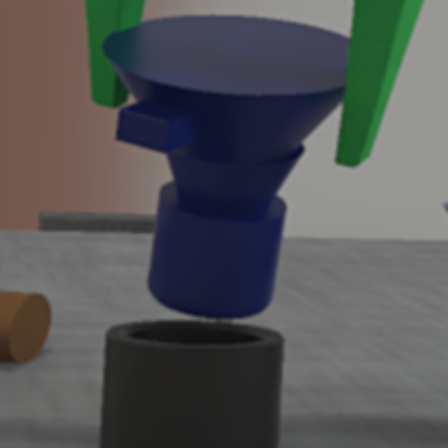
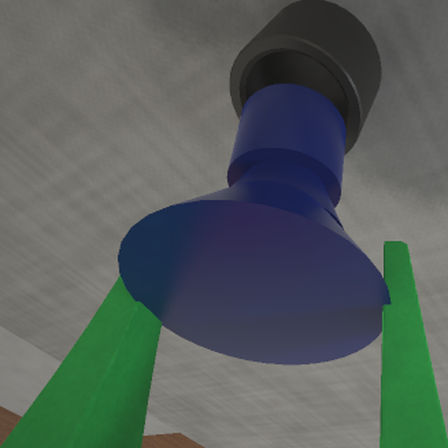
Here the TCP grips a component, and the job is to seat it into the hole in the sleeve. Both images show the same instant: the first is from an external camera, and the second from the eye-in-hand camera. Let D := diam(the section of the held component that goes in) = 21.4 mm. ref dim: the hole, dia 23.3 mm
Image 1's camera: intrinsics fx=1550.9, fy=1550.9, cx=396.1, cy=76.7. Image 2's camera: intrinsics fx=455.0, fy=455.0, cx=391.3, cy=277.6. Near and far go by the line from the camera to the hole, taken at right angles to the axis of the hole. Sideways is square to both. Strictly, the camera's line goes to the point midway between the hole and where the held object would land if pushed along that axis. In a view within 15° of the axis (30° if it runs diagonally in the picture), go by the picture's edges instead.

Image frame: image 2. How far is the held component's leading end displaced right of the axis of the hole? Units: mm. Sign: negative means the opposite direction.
2

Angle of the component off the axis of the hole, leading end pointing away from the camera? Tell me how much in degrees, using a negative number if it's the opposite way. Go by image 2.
-5

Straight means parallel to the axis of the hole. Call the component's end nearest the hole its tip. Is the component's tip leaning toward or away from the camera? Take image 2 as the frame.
It's leaning toward the camera.
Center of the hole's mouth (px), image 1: [195, 332]
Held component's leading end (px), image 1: [209, 294]
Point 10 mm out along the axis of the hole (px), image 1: [198, 273]
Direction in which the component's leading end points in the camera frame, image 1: [-0.16, 0.96, 0.24]
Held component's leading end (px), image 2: [295, 125]
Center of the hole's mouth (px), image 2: [295, 108]
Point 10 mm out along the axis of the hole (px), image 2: [279, 131]
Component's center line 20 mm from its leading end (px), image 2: [283, 200]
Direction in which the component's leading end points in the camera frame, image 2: [0.01, -0.87, 0.49]
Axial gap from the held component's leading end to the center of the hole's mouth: 7 mm
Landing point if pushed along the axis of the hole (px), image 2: [304, 109]
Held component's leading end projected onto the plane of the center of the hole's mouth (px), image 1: [207, 333]
